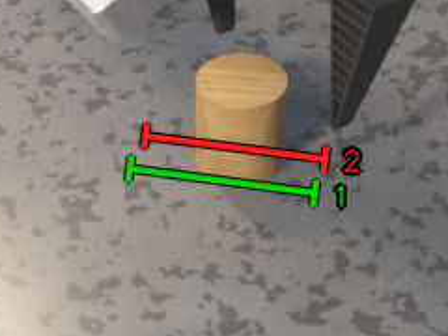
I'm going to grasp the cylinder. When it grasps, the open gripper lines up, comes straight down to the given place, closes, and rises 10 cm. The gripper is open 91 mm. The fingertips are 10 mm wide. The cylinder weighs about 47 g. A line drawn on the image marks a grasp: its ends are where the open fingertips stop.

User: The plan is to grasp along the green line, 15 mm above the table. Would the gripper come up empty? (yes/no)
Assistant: yes
